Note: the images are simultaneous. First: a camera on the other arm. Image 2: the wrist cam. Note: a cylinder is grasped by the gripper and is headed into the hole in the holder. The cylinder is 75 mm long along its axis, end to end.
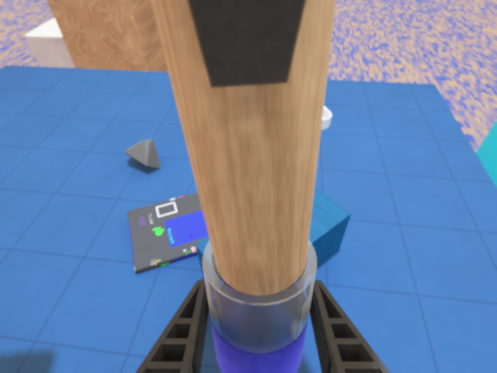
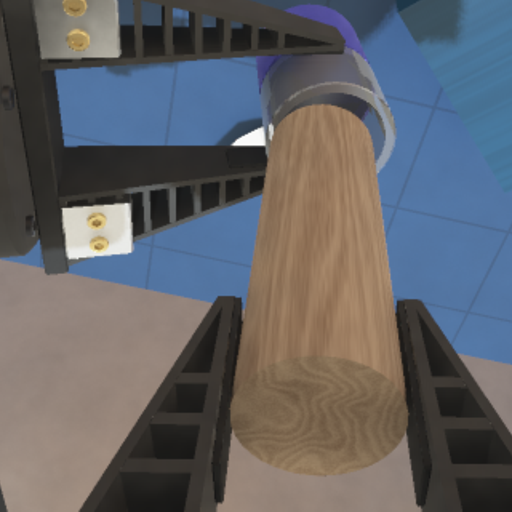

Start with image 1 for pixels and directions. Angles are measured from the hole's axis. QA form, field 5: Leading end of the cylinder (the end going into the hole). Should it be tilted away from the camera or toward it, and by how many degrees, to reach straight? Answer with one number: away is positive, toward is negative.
-8°

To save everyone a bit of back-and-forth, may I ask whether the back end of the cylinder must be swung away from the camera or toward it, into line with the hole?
Away

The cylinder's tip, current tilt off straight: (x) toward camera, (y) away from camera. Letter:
y

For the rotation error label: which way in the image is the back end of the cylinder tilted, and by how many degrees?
Left, 2°

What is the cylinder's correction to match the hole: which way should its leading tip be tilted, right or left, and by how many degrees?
Left, 2 degrees

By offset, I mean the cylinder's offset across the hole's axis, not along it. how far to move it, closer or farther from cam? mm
farther, 2.9 mm
